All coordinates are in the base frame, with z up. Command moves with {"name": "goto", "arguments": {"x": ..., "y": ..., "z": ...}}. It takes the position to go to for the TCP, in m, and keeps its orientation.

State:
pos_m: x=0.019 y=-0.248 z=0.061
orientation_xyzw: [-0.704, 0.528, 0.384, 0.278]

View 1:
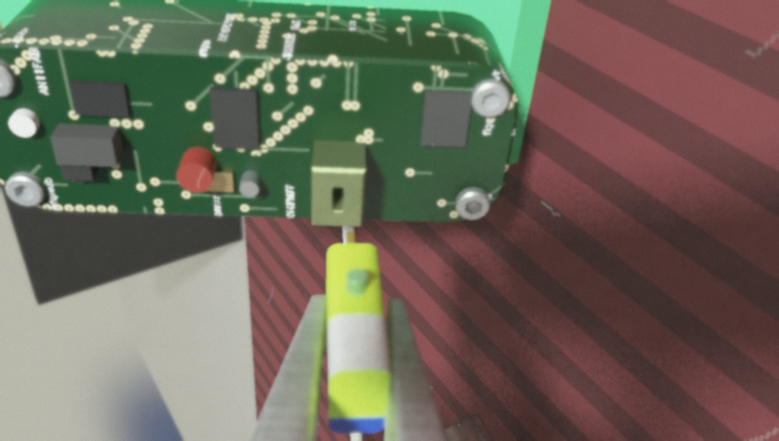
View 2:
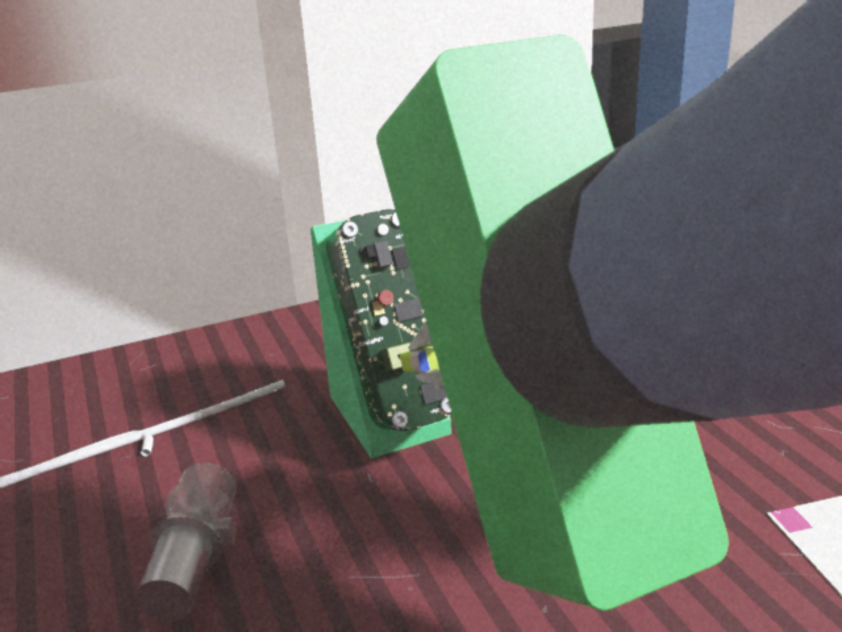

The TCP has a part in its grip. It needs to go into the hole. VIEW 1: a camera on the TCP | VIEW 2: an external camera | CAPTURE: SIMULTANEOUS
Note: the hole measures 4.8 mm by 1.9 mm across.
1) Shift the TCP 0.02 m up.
{"name": "goto", "arguments": {"x": 0.019, "y": -0.248, "z": 0.081}}
